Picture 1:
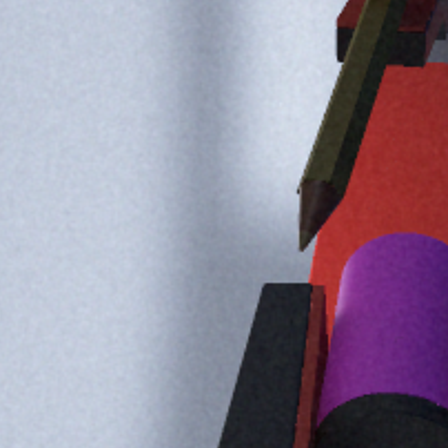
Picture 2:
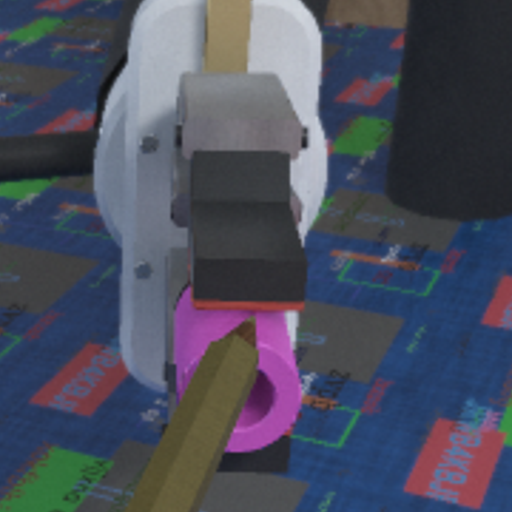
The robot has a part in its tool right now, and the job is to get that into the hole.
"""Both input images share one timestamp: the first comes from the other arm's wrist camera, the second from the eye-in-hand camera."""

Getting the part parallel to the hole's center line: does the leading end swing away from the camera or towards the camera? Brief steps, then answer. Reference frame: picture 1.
Leading end at (301, 250)
50 mm back along its center line: (365, 62)
If it were straight, that would be at (332, 116)
The difference has a component of 64.7 px towards the camera
At about 4.42 px/mm, that's 64.7 / 4.42 = 14.6 mm
Its rear end leans asin(14.6 / 50) = 17° that way, so its leading end points away from the camera
Final answer: towards
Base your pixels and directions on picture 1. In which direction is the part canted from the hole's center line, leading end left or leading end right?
left
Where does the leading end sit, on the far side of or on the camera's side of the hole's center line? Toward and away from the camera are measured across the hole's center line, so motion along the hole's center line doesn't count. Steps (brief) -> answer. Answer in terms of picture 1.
Picture 1: leading end at (301, 250), hole at (407, 286)
Picture 2: leading end at (252, 318), hole at (238, 398)
Let g be the gap along the axis, d the offset away from picture 1's camera, and s the offset to the right in picture 1
s ≈ -18.6 mm
In picture 1 it looks 4.8 mm out along the axis: 0.6 g - 0.8 d - 0.08 s = 4.8
In picture 2 it looks 3.8 mm across the axis (right is positive): 1.0 d - 0.03 s = 3.8
Solving: g = 9.8 mm, d = 3.2 mm
Final answer: far side
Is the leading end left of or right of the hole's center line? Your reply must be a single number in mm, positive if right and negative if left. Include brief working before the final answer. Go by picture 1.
Leading end at (301, 250), hole at (407, 286)
Gap along the axis ≈ 10.0 mm
Pushed straight in, it lands at (293, 284)
Its miss has a component of 113.2 px left
Scale that way ≈ 6.07 px/mm
Offset = 113.2 / 6.07 = 18.6 mm
Final answer: -18.6
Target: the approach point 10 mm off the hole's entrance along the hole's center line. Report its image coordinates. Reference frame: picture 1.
(410, 252)
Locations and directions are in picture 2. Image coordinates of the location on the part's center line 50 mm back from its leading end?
(166, 501)
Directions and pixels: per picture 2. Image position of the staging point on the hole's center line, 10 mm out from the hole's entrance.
(242, 423)
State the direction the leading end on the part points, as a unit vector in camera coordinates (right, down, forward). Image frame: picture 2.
[0.34, -0.60, 0.73]
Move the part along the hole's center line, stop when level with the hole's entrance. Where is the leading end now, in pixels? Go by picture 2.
(248, 296)
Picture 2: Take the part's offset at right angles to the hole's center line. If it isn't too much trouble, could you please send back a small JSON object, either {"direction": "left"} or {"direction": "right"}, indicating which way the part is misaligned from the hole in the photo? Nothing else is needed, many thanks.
{"direction": "right"}
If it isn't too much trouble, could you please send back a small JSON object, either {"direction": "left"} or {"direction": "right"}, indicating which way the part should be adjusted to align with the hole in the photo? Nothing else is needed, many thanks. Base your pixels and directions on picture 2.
{"direction": "left"}
